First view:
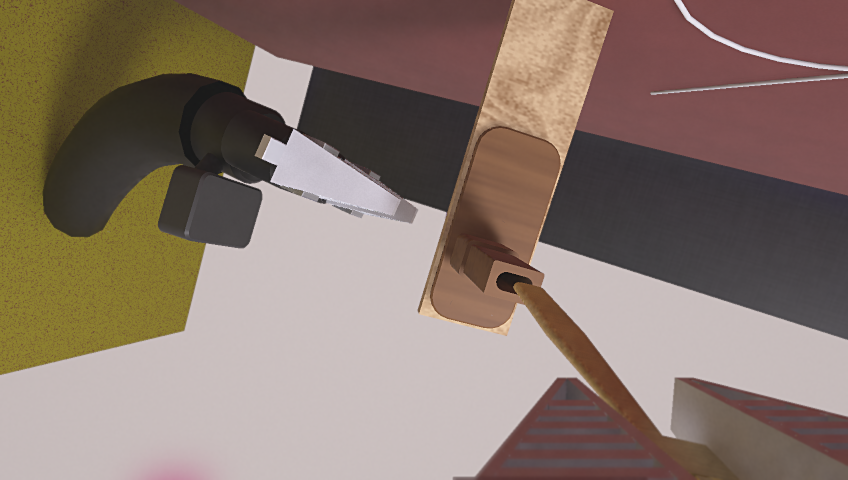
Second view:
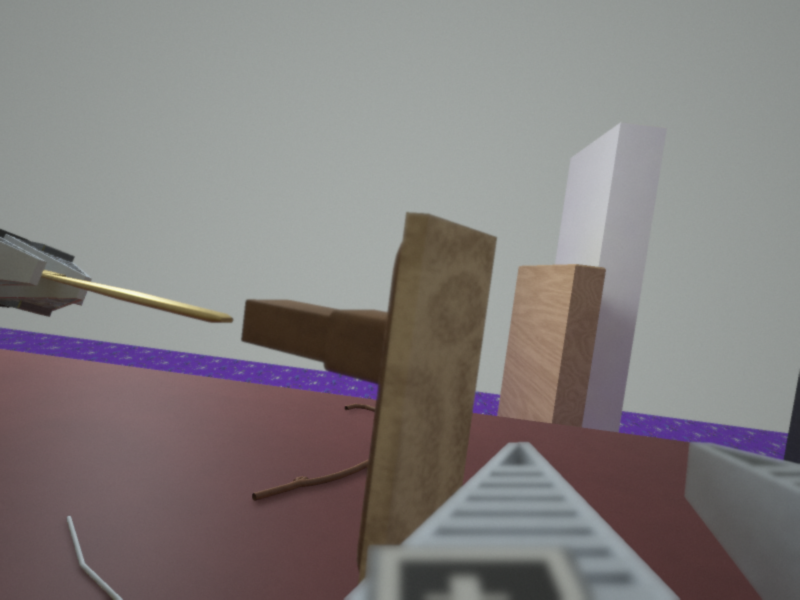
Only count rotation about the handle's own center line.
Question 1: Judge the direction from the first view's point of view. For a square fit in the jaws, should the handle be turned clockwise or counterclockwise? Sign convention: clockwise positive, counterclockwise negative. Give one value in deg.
-13

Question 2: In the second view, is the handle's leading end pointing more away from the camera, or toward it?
Toward
